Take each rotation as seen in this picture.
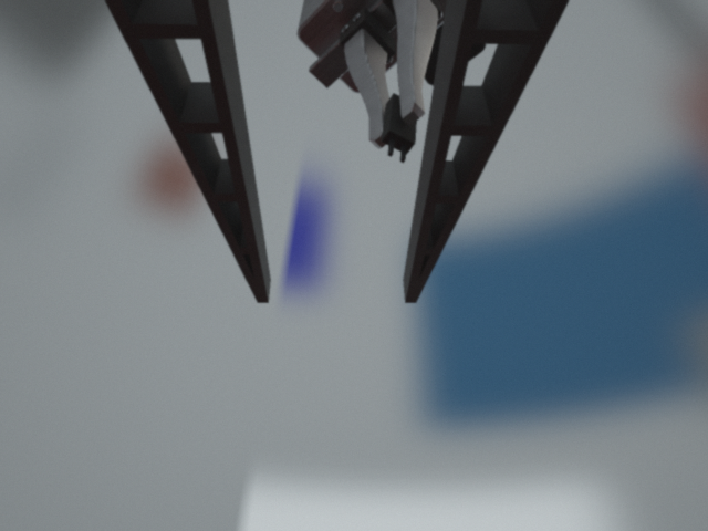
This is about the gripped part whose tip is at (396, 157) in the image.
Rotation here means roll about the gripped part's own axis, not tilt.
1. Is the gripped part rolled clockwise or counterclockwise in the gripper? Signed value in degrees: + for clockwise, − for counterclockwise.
-18

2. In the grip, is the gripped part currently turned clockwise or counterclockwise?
Counterclockwise
